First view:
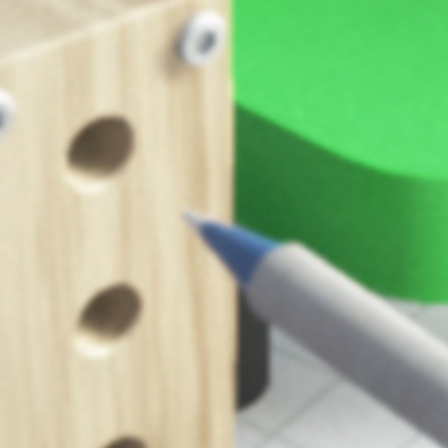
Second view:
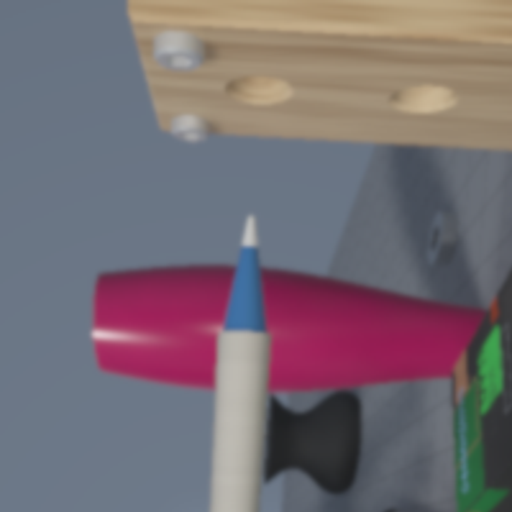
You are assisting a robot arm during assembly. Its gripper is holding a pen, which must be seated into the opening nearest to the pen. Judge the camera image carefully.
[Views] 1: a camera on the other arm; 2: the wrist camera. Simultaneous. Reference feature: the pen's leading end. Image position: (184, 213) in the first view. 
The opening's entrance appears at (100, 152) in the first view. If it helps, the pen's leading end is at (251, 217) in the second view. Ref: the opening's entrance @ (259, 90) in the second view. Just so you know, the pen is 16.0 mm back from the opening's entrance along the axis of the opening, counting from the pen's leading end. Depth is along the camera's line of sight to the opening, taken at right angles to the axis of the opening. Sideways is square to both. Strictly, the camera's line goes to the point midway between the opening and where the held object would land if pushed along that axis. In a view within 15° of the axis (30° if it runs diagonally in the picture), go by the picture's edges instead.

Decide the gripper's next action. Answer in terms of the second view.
It's lined up and straight, so guide it straight in.
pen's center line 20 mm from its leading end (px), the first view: (301, 297)
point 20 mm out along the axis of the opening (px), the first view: (207, 229)
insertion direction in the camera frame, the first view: [-0.68, -0.44, 0.59]
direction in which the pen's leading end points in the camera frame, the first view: [-0.68, -0.43, 0.59]
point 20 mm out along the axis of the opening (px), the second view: (250, 247)
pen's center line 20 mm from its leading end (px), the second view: (243, 359)
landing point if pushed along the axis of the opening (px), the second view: (258, 91)
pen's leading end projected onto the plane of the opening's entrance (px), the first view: (99, 152)
